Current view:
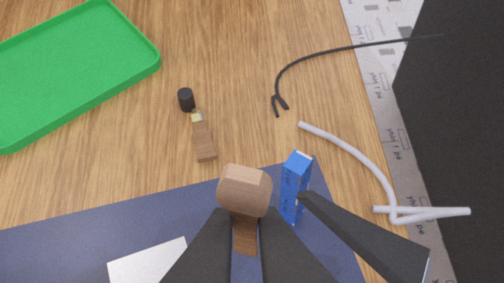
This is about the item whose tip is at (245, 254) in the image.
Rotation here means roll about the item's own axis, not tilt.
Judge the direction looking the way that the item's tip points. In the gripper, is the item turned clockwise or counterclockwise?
clockwise
